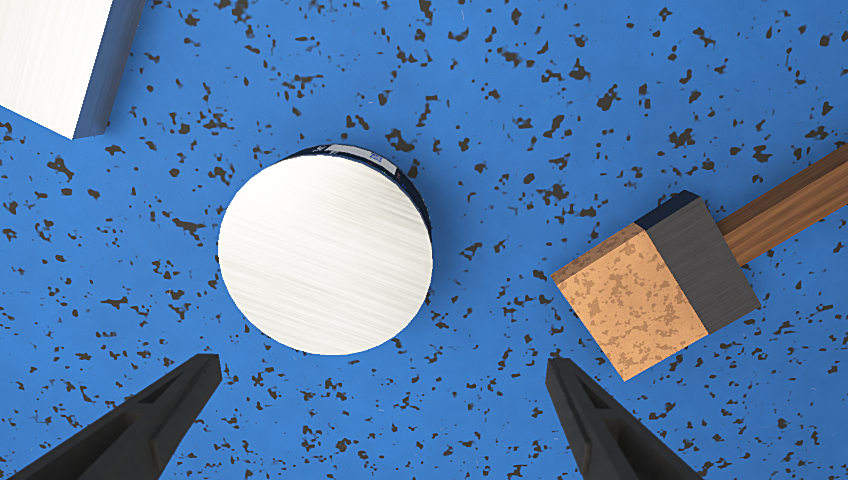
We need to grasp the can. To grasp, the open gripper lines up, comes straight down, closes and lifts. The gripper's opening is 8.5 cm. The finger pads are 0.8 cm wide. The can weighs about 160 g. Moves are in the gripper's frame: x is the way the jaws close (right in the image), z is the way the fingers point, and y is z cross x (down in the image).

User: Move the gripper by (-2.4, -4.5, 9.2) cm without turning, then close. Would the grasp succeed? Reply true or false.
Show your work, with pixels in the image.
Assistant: Open fingertips: (240, 146) and (443, 148)
Their height above the table: 1.1 cm
Way in: clear.
The fingers overlap it by 2.4 cm from their tips.
They only catch its edge, so the first finger pushes it aside.
Answer: false

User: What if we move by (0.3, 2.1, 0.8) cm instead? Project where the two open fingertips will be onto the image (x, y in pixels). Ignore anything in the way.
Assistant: (251, 412) and (543, 416)

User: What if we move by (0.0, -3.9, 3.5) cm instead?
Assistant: (252, 192) and (530, 195)
